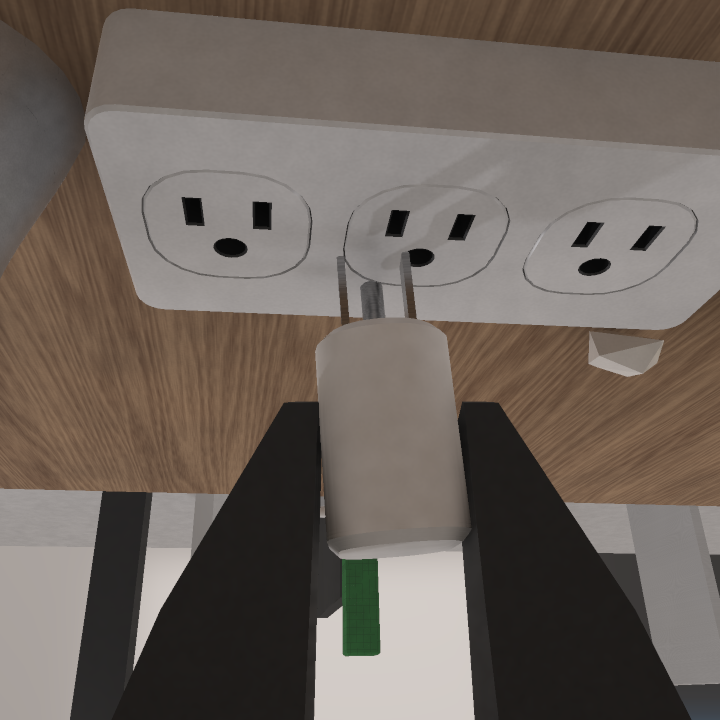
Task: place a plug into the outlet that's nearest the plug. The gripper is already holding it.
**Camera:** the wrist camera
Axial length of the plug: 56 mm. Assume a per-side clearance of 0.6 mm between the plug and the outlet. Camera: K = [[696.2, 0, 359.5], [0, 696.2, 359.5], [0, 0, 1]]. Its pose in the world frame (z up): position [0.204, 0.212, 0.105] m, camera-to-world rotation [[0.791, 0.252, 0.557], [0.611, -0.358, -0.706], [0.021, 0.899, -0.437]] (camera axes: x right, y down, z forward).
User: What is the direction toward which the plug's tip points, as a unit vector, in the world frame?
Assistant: [-0.11, 0.05, -0.99]
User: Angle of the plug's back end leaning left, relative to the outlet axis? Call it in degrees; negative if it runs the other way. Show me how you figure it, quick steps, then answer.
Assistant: Tip at (371, 272)
50 mm back along its center line: (394, 518)
If it were straight, that would be at (379, 513)
The difference has a component of 13.7 px right
At about 5.6 px/mm, that's 13.7 / 5.6 = 2.4 mm
Its back end leans asin(2.4 / 50) = 3° that way, so its tip points left
So: -3
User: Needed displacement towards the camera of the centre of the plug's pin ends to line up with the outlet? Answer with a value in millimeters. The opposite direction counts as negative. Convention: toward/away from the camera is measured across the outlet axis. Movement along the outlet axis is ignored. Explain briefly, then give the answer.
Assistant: Tip at (371, 272), outlet at (424, 241)
Gap along the axis ≈ 3.1 mm
Pushed straight in, it lands at (371, 259)
Its miss has a component of 14.9 px farther from the camera
Scale that way ≈ 2.82 px/mm
Offset = 14.9 / 2.82 = 5.3 mm
So: 5.3
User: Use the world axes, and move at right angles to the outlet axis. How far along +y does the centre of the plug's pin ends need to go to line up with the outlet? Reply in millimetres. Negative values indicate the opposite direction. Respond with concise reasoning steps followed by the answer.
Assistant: Move right ≈ 10.9 mm, along [0.74, 0.67, 0.00]
Move farther from the camera ≈ -5.3 mm, along [0.67, -0.74, 0.00]
y: 10.9 × 0.67 + -5.3 × -0.74 = 11.2 mm
So: 11.2
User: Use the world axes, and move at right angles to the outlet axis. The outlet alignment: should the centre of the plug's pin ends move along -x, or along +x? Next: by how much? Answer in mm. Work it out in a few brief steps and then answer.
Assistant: Move right ≈ 10.9 mm, along [0.74, 0.67, 0.00]
Move farther from the camera ≈ -5.3 mm, along [0.67, -0.74, 0.00]
x: 10.9 × 0.74 + -5.3 × 0.67 = 4.5 mm
So: +x, 4.5 mm
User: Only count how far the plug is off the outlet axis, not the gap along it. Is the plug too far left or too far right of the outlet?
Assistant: left
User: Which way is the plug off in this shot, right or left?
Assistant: It's off to the left.
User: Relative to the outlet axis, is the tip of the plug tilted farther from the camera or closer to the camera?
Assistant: Closer
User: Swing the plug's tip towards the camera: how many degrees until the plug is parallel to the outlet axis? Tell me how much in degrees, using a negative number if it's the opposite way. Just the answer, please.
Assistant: -7
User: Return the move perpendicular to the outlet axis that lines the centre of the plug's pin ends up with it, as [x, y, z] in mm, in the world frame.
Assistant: [4.6, 11.3, 0.0]
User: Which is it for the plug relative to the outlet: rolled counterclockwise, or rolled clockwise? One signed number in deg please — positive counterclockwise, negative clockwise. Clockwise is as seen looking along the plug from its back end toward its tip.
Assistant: 7
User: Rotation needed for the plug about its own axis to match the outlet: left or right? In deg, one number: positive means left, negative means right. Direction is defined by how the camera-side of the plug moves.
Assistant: -7
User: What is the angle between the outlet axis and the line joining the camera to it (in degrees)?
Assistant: 55 degrees
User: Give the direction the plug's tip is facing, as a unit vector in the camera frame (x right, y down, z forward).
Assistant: [-0.08, -0.94, 0.34]
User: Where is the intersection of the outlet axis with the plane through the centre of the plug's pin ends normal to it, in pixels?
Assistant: (424, 254)
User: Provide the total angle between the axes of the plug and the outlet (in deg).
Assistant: 7 degrees
